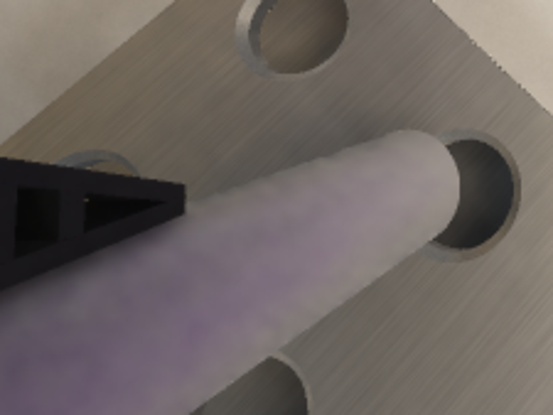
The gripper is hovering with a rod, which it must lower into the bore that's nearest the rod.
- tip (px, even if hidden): (414, 183)
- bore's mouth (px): (458, 193)
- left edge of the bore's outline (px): (404, 193)
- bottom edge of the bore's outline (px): (453, 252)
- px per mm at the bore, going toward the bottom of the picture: 6.0
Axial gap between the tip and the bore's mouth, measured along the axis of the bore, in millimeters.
Can't tell exactly when looking along the axis: roughly 7 to 20 mm. A look from the side would settle it.
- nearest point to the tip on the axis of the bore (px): (442, 196)
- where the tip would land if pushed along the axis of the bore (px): (433, 181)
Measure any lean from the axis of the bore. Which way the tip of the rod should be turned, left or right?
It should be turned to the left.
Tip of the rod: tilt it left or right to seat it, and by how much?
Left by 13°
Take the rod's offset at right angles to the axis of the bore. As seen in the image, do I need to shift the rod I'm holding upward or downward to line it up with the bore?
downward
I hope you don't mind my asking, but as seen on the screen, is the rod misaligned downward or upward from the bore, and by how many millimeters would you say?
Upward, 2 mm
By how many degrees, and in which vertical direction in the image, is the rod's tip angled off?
14° up
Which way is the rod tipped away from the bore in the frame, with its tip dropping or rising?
rising
